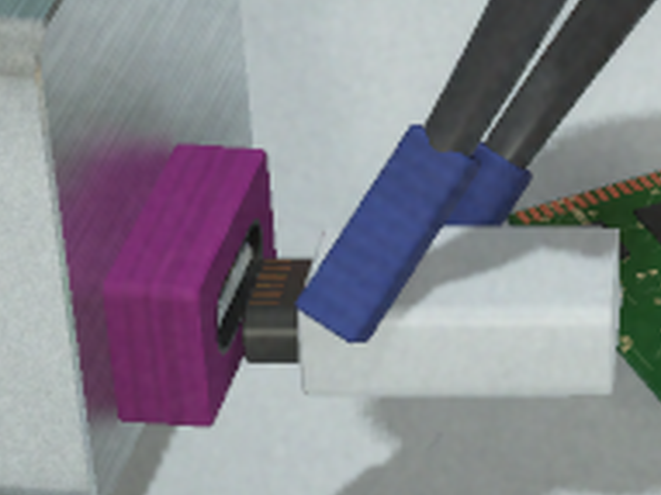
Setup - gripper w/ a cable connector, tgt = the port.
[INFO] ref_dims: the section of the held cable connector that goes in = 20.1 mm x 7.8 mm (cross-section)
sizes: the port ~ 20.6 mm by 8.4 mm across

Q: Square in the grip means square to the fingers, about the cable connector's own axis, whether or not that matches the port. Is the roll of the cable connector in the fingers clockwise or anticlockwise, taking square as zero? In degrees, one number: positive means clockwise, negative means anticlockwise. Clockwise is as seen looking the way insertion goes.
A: -26

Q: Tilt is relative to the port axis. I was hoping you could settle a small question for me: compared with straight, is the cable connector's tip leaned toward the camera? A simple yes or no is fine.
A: Yes

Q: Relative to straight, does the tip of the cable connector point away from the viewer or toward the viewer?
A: toward

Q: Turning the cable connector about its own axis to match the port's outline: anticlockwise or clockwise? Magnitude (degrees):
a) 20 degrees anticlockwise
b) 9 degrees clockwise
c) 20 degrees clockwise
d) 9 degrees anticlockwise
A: d

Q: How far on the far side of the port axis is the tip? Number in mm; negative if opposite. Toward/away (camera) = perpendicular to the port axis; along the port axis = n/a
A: 2.2

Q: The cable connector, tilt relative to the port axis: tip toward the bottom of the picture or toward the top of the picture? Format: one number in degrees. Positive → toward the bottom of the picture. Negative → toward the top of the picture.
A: 4

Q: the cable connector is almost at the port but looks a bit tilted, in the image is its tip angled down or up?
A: its tip is angled down.

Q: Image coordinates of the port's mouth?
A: (240, 285)

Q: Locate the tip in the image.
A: (254, 310)

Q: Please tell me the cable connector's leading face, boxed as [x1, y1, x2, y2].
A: [242, 258, 266, 363]

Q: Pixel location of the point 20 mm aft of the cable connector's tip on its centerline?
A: (413, 309)

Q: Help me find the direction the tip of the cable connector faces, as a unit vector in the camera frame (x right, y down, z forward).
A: [-1.00, 0.00, -0.07]

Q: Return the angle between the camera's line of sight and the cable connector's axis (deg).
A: 81

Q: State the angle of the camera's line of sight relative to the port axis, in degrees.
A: 75

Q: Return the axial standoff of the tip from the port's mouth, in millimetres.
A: 1.6

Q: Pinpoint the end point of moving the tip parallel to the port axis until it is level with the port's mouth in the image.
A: (242, 309)
